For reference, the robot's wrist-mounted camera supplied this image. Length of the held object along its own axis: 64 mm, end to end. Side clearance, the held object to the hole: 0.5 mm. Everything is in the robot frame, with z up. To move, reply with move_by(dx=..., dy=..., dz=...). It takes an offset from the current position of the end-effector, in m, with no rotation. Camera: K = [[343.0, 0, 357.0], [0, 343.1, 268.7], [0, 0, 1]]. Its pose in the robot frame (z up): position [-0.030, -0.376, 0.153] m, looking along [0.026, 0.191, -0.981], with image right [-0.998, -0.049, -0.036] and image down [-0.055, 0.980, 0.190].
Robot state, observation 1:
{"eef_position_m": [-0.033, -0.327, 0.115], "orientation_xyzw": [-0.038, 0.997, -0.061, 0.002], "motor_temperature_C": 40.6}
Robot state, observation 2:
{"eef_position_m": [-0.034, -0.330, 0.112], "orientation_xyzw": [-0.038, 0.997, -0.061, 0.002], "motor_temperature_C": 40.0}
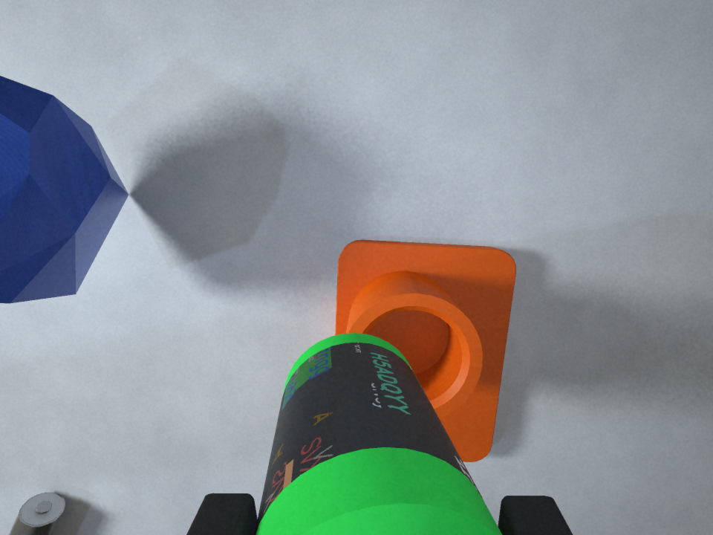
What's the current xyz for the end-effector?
[-0.034, -0.330, 0.112]

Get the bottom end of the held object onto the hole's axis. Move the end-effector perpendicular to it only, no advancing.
move_by(dx=-0.019, dy=0.003, dz=0.000)

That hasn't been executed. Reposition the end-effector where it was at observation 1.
move_by(dx=0.001, dy=0.003, dz=0.003)

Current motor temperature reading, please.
40.0 C
